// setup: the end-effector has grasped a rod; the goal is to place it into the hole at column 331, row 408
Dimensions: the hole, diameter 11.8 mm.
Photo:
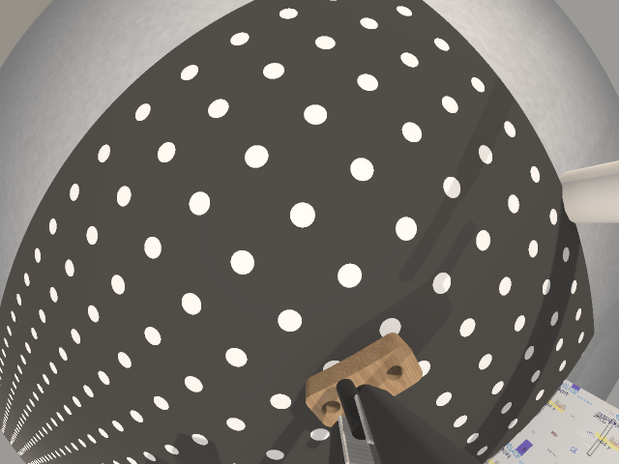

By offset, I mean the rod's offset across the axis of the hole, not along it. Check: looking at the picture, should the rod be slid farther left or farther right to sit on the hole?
Farther left
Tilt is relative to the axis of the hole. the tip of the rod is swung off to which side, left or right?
left
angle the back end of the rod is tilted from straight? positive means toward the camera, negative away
+11°
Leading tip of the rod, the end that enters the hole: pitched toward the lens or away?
Away
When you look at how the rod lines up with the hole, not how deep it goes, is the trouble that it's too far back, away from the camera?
No
